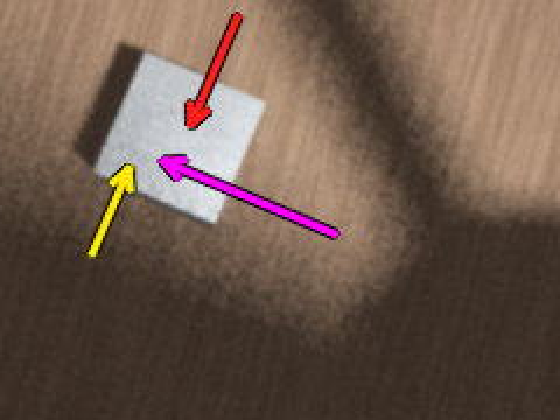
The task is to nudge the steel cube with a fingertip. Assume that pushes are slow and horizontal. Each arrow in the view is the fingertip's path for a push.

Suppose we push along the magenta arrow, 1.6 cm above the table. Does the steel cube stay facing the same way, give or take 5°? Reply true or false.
false

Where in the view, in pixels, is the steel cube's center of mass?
(180, 146)

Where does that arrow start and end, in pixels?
From (334, 233) to (163, 161)
